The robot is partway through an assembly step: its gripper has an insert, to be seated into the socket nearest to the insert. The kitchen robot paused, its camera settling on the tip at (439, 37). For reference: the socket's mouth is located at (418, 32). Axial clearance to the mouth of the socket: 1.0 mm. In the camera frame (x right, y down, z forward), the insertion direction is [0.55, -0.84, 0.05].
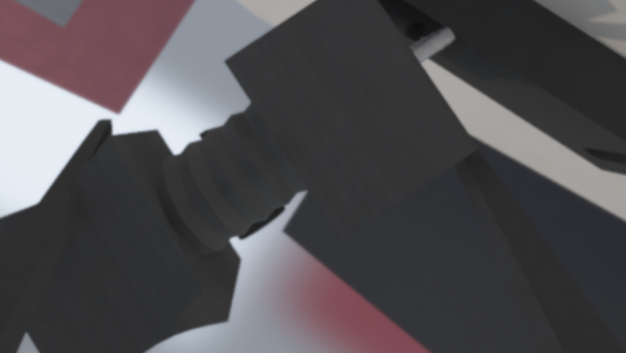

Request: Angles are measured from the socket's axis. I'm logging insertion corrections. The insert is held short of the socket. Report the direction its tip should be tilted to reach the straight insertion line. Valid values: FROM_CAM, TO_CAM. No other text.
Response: TO_CAM
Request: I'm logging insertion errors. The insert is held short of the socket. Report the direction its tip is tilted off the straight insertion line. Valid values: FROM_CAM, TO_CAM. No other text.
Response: FROM_CAM
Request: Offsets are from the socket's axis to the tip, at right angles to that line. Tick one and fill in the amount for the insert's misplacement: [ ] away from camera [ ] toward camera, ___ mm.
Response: Toward camera, 13 mm
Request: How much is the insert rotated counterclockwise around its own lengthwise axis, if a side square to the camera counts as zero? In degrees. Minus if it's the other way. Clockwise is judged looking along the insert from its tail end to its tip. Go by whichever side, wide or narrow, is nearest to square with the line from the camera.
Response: -2
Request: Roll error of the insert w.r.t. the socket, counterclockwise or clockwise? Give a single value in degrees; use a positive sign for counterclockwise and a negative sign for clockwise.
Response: 1
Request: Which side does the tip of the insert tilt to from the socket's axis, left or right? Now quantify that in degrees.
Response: right, 23 degrees
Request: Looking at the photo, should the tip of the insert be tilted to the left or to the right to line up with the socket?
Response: To the left.
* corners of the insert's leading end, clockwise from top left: (425, 36), (447, 25), (456, 38), (433, 48)
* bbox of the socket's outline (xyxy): [398, 20, 440, 43]
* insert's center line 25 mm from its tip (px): (350, 97)
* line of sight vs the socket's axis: 79 degrees
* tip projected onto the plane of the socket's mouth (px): (442, 34)
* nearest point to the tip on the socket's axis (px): (415, 36)
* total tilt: 23 degrees
